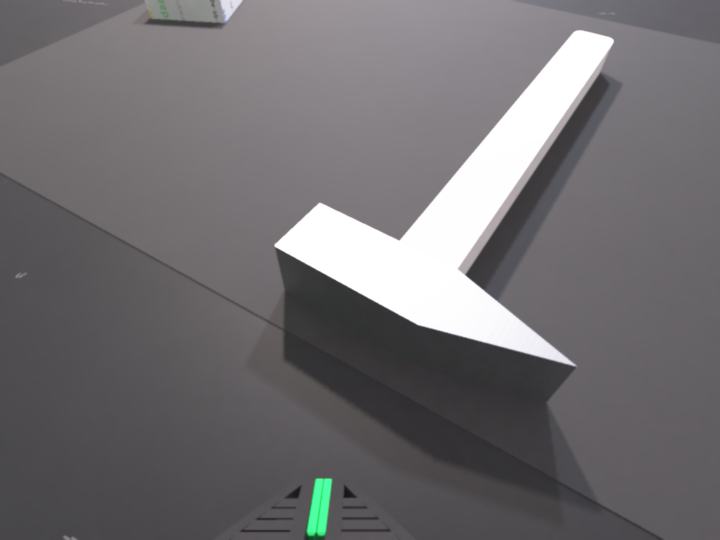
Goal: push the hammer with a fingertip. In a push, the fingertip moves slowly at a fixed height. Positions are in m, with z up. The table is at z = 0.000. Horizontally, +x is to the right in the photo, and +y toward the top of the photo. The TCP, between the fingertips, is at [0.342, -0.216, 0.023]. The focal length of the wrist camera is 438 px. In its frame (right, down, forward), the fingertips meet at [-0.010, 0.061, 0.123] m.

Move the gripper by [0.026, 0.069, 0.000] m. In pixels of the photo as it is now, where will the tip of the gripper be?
[402, 287]

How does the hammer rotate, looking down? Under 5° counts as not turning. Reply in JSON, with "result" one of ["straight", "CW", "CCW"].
{"result": "straight"}
